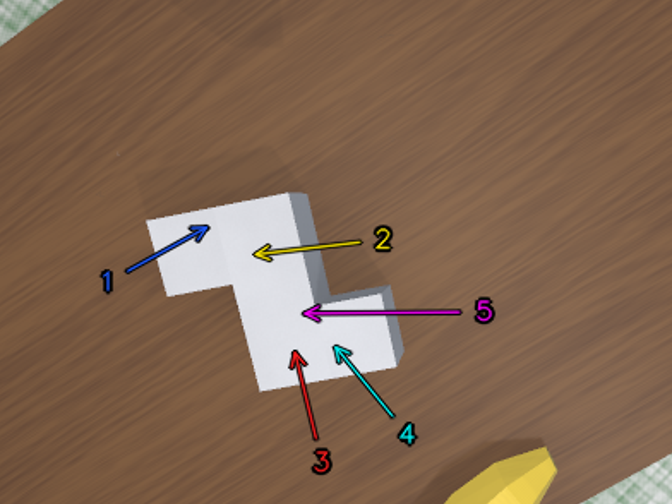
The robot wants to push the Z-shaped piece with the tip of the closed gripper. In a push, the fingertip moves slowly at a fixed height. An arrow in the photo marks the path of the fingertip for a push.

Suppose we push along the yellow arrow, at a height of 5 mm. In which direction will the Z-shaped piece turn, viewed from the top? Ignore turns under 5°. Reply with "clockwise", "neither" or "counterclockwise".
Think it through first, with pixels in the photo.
The push goes from (360, 242) to (255, 254).
In the photo, it goes mostly left.
The center of mass is at (284, 290). Projected to the push's height, it's at (290, 287).
The push's line passes above the center of mass.
Pushing left, above the center of mass, turns it counterclockwise.
Answer: counterclockwise
